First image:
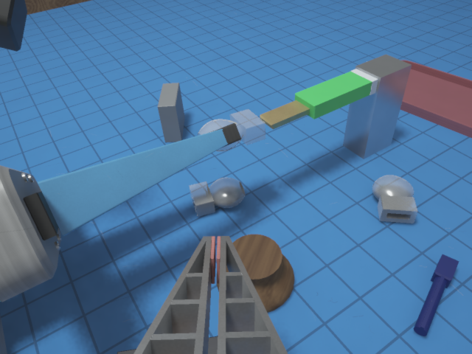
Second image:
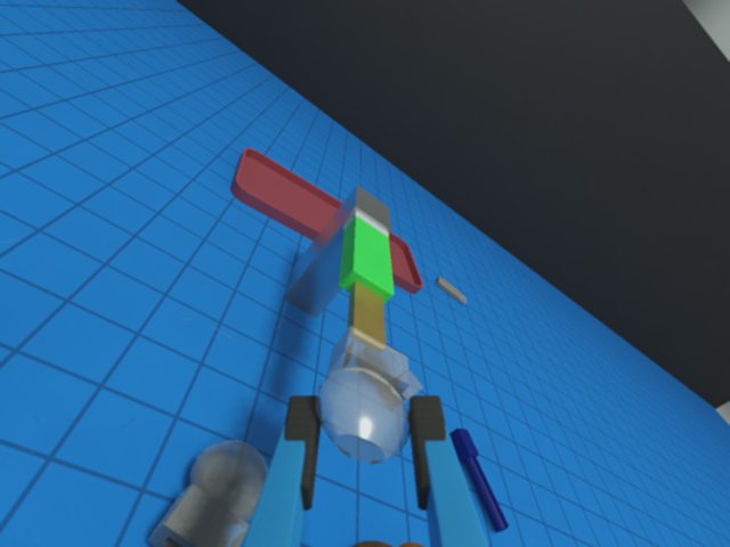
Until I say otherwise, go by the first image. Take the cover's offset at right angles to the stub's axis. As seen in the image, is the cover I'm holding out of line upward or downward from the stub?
upward
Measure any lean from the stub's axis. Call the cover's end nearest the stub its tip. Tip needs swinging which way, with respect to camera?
Away from the camera.
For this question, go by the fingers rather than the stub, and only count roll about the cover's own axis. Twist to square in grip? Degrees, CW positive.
-31.4°
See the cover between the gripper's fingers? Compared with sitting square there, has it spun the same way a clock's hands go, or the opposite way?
It has spun the same way as a clock's hands, by 31.4°.
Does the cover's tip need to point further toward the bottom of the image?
No
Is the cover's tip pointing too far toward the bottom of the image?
Yes
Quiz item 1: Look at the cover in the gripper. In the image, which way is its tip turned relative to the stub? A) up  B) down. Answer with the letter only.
B
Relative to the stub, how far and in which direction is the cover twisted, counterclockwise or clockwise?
It's twisted 5.5° counterclockwise.
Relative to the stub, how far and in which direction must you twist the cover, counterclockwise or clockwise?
Twist it 5.5° clockwise.
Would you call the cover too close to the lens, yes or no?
Yes
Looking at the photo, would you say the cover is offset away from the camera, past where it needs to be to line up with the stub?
No
